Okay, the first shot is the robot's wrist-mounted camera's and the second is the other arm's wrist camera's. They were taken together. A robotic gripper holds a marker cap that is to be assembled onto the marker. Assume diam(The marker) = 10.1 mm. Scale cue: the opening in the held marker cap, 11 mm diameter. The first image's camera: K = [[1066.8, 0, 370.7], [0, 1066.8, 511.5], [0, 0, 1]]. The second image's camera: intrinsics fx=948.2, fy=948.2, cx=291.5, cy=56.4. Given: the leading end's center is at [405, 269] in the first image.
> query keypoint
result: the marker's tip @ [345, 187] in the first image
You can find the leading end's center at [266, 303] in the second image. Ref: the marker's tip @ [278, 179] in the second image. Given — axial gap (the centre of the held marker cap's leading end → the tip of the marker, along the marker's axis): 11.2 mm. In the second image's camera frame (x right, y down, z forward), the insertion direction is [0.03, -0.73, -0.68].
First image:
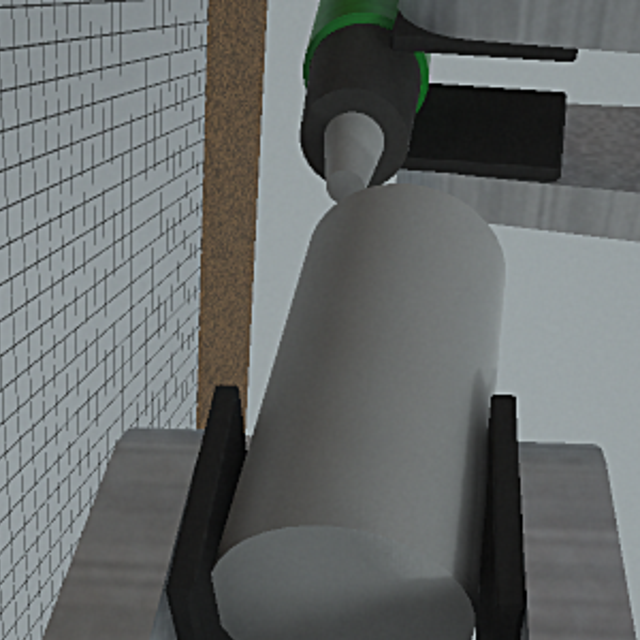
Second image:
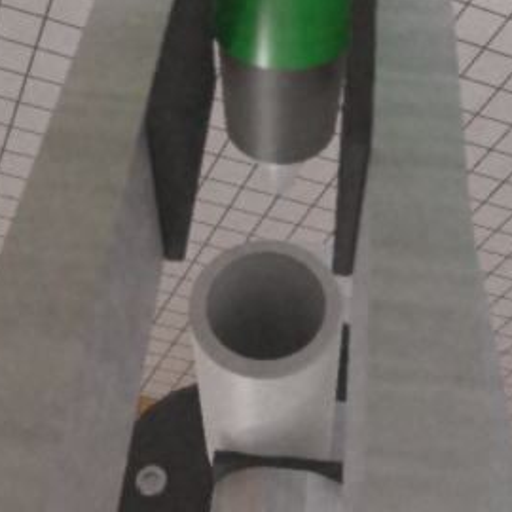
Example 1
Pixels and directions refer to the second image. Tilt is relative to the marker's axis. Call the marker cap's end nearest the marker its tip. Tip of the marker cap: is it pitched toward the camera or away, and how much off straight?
Toward, 3°

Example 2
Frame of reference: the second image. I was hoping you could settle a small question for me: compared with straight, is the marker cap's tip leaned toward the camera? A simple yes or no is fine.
Yes

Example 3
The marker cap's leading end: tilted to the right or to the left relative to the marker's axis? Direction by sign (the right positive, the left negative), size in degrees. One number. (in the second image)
-1

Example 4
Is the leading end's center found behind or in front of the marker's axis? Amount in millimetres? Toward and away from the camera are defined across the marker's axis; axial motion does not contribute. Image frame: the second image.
In front, 5 mm

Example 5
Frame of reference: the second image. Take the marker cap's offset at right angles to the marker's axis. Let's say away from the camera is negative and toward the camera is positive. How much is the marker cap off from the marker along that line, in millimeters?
+5 mm

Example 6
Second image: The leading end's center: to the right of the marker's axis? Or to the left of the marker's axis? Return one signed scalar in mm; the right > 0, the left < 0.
-1

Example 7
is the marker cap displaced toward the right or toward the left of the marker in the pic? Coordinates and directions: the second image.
toward the left
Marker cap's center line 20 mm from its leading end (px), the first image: [367, 473]
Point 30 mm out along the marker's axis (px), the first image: [296, 456]
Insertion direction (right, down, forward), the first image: [0.08, -0.74, 0.67]
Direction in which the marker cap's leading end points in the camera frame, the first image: [0.14, -0.75, 0.65]
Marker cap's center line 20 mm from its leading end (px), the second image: [268, 398]
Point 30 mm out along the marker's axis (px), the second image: [272, 356]
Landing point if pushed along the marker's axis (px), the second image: [267, 229]
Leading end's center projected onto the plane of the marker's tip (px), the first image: [414, 185]
